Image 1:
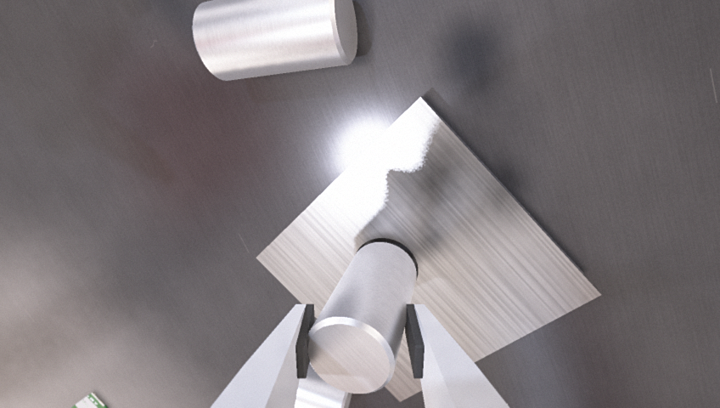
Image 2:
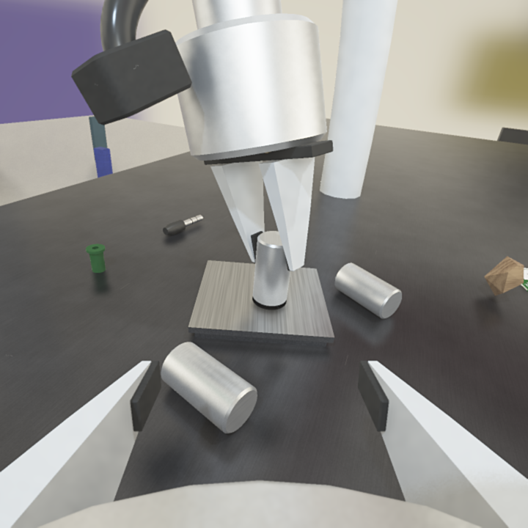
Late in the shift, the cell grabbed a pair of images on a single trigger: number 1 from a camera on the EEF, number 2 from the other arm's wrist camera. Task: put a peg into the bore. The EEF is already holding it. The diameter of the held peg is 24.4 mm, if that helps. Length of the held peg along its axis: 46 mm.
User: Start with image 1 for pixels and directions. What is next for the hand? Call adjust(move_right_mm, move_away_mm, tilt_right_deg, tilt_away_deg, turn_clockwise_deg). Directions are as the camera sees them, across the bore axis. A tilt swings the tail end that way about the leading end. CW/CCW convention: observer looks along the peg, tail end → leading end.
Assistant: adjust(0.0, 0.1, 0, 0, 0)
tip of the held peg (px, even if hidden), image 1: (384, 270)
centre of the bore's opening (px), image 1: (385, 267)
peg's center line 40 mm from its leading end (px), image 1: (354, 343)
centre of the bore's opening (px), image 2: (269, 299)
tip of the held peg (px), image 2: (269, 296)
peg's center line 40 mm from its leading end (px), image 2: (275, 246)
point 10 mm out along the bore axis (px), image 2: (270, 287)
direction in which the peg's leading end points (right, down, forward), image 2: [-0.08, 0.87, 0.49]
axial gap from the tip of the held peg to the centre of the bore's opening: 2.3 mm
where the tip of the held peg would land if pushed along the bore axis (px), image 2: (269, 299)
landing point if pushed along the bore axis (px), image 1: (385, 267)
